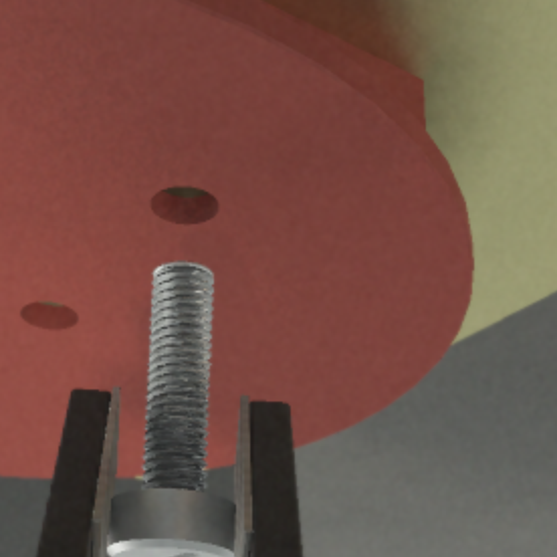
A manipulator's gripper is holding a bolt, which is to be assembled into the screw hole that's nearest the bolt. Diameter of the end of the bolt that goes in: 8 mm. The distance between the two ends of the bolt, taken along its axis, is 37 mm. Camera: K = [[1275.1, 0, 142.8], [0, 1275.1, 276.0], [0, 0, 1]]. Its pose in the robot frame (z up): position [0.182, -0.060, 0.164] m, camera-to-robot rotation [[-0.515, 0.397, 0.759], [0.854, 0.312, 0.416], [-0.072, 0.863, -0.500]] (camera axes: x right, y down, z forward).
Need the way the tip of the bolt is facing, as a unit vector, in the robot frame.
[-0.08, -0.07, -0.99]
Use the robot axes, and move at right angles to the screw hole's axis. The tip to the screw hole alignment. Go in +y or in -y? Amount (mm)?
0.0 mm
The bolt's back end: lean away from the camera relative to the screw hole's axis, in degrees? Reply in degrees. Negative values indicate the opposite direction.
6
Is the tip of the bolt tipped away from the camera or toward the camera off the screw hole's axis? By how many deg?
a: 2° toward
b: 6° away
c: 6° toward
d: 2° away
c
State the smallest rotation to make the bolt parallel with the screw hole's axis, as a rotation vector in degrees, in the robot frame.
[4, -4, 0]
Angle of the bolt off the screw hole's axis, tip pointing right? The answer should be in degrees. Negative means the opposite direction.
-1
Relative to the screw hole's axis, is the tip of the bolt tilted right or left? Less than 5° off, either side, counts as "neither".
neither
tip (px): (183, 272)
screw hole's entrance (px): (184, 205)
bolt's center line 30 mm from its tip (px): (173, 500)
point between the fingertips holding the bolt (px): (178, 431)
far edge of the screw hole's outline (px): (183, 224)
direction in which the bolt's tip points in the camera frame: [0.05, -0.91, 0.41]
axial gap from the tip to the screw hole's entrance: 10.8 mm
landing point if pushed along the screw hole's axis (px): (188, 203)
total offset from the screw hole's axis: 0.8 mm
